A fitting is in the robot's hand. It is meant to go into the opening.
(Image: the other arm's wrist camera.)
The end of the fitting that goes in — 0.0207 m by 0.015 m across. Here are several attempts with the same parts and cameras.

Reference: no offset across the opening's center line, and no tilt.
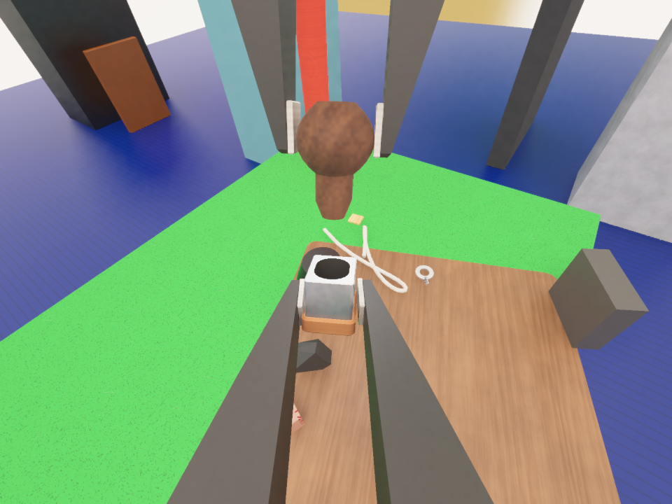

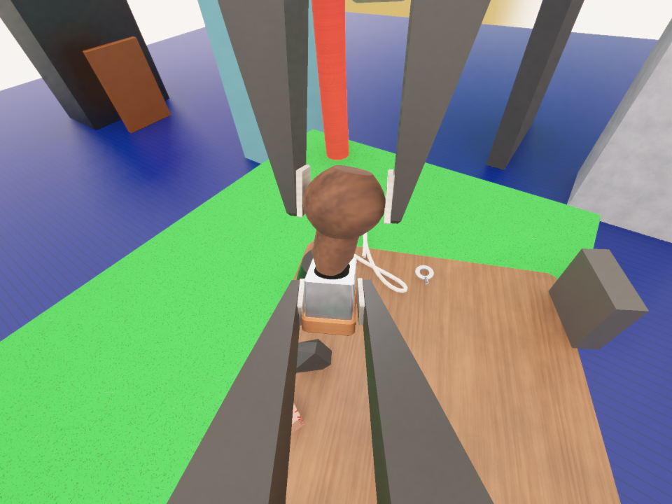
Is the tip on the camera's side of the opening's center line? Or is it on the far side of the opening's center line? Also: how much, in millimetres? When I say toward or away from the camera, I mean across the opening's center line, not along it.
Camera's side, 6 mm

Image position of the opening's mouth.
(332, 268)

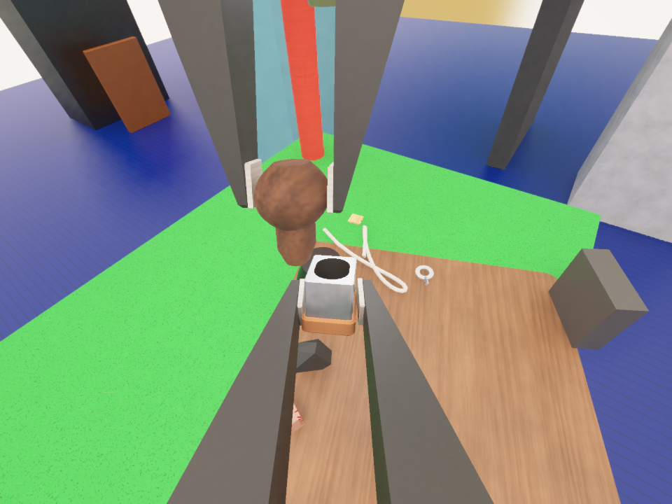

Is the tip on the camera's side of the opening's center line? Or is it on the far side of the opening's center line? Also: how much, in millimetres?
Far side, 2 mm

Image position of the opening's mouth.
(332, 268)
